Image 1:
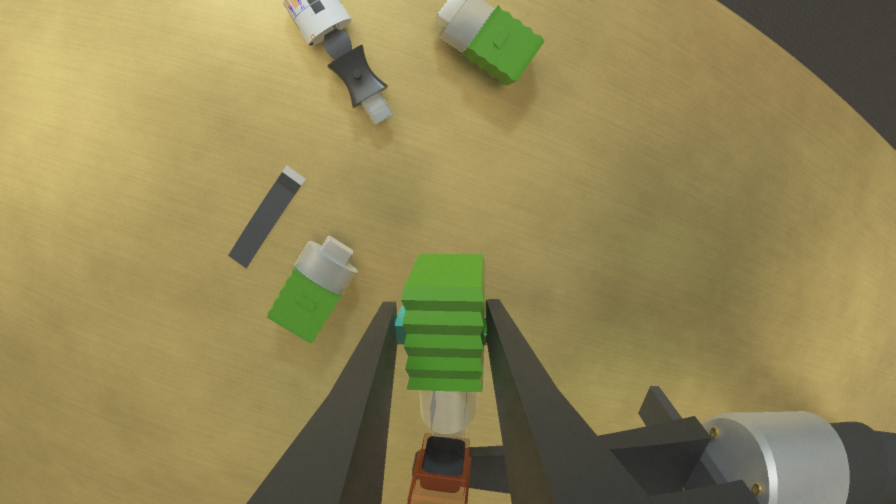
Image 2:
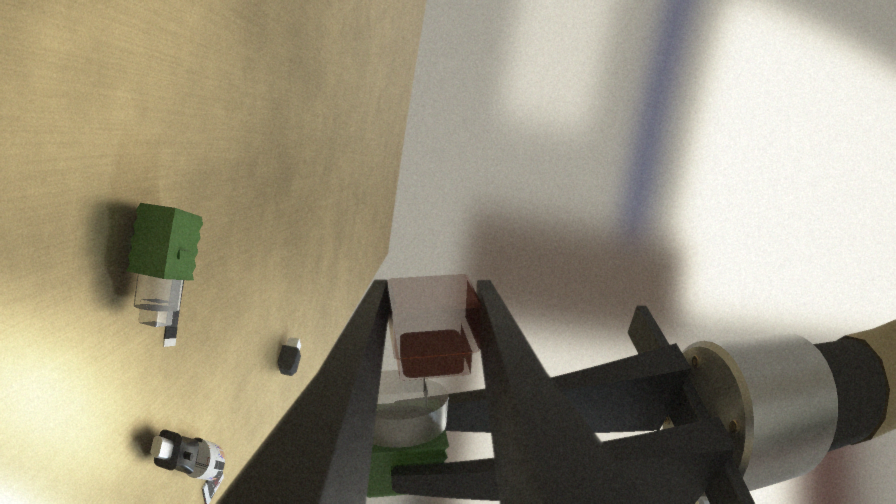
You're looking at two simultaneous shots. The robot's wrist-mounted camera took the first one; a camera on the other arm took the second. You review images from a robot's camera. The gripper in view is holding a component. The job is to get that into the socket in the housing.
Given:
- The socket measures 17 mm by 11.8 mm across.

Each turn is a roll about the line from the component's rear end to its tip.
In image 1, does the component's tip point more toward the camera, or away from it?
away

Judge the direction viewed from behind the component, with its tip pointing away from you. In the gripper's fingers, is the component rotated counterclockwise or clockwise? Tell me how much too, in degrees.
6.2 deg clockwise
